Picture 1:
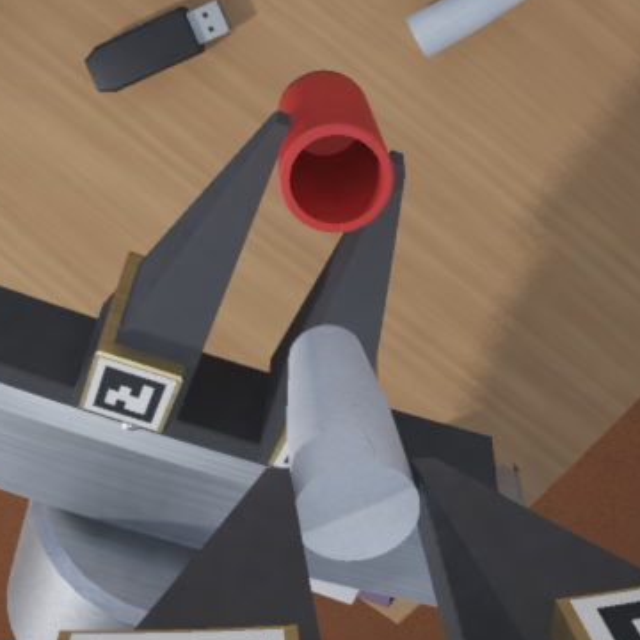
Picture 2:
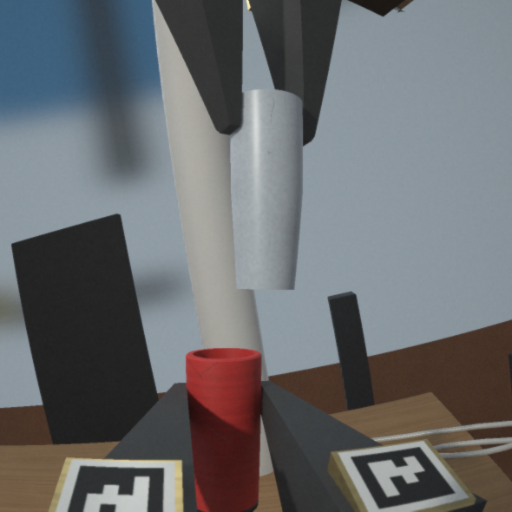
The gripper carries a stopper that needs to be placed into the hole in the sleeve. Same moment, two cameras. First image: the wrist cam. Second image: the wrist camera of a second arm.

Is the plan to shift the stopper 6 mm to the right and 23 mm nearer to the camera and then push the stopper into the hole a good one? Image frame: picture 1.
No. Tilt the stopper's back end 3° to the left, pivoting on its tip. Then make that move, and slide it straight in.
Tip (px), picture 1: (326, 357)
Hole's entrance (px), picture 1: (336, 180)
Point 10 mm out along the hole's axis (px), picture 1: (340, 201)
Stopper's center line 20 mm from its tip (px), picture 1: (340, 429)
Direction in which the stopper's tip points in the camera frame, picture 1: [-0.03, -0.34, 0.94]
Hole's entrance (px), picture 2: (223, 353)
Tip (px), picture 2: (265, 289)
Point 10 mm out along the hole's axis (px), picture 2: (223, 313)
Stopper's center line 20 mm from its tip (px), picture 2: (266, 189)
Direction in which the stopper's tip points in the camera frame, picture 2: [-0.03, 1.00, -0.07]
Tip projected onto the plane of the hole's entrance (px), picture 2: (265, 370)
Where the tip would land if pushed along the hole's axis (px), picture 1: (321, 310)

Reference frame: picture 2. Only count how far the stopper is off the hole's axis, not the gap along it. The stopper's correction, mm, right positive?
-9 mm
